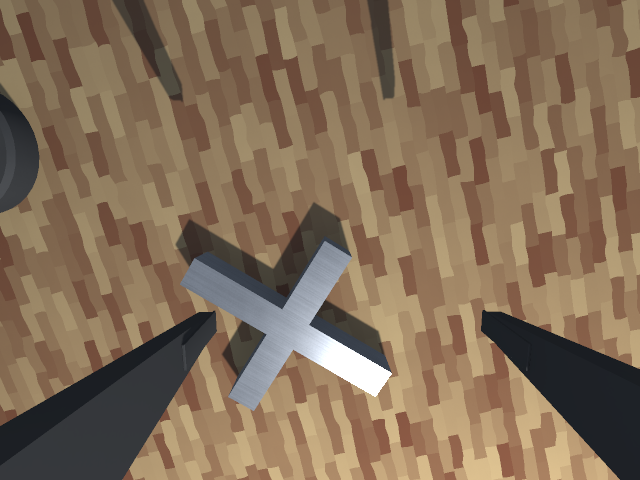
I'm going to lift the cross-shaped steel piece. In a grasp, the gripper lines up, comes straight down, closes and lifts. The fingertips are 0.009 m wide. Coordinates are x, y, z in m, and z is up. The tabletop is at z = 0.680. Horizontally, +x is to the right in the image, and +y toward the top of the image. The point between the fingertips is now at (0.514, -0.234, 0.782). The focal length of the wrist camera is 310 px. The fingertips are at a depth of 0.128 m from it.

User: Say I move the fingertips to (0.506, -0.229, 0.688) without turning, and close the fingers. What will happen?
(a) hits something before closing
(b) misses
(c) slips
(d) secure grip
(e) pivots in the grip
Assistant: e
